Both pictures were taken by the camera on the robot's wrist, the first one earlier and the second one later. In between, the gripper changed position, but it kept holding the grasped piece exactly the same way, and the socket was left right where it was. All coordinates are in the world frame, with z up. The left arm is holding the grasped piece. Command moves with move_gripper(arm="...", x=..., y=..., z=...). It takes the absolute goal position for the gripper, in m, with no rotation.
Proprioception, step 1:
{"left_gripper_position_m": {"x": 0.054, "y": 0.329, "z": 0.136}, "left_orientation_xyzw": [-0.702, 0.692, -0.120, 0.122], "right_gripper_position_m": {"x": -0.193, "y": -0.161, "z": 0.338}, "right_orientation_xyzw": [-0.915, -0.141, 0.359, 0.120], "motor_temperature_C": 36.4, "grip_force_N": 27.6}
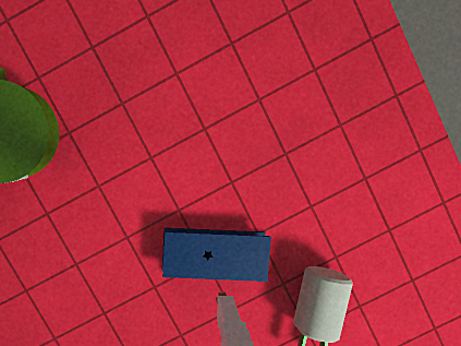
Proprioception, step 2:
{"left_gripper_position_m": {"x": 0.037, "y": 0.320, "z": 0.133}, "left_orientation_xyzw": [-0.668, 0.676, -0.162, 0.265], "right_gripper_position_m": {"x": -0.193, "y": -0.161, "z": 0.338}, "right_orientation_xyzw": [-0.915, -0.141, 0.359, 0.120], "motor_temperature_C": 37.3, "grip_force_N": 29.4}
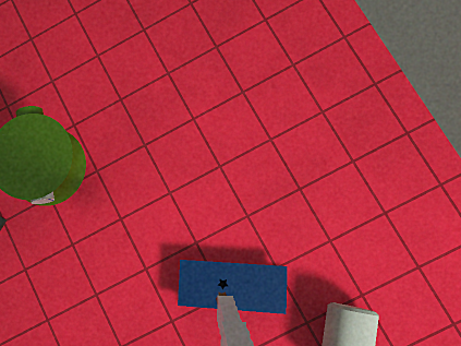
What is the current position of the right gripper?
{"x": -0.193, "y": -0.161, "z": 0.338}
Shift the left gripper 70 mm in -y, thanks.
move_gripper(arm="left", x=0.037, y=0.250, z=0.133)
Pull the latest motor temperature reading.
37.3 C
